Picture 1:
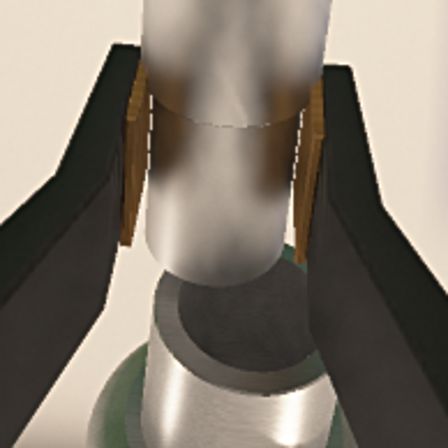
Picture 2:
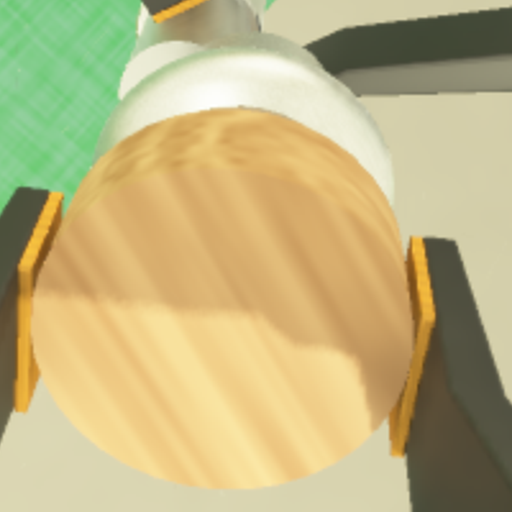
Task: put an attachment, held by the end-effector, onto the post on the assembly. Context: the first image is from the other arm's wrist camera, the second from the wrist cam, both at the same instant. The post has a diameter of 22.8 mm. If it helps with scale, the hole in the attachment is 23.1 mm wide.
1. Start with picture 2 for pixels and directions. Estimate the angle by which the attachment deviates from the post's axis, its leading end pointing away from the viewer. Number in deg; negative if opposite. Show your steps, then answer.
Leading end at [253, 108]
50 mm back along its center line: [232, 260]
If it were straight, that would be at [233, 271]
The difference has a component of 10.5 px toward the viewer
At about 6.07 px/mm, that's 10.5 / 6.07 = 1.7 mm
Its tail end leans asin(1.7 / 50) = 2° that way, so its leading end points away from the viewer
So: 2
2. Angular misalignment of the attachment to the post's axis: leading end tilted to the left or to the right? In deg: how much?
1° right
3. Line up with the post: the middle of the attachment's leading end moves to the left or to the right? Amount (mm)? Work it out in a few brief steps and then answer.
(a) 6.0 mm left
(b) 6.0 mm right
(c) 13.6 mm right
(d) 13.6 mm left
Leading end at [253, 108], post at [180, 97]
Gap along the axis ≈ 2.6 mm
Pushed straight on, it lands at [254, 101]
Its miss has a component of 73.4 px to the right
Scale that way ≈ 5.39 px/mm
Offset = 73.4 / 5.39 = 13.6 mm
So: d
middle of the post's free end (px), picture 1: [215, 231]
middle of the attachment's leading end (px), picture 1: [253, 306]
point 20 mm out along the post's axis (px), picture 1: [206, 321]
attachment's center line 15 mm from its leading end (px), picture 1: [241, 377]
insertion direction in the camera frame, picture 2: [0.03, -0.38, 0.93]
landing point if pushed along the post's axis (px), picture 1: [254, 293]
